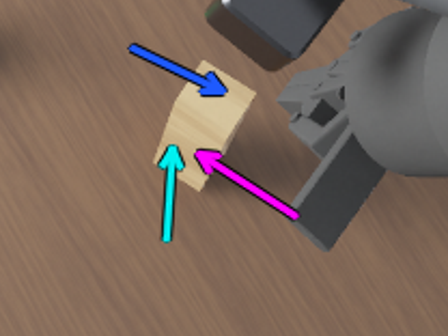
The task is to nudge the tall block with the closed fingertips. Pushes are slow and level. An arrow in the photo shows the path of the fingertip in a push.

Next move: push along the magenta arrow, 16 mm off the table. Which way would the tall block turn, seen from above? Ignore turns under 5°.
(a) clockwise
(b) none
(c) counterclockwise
b
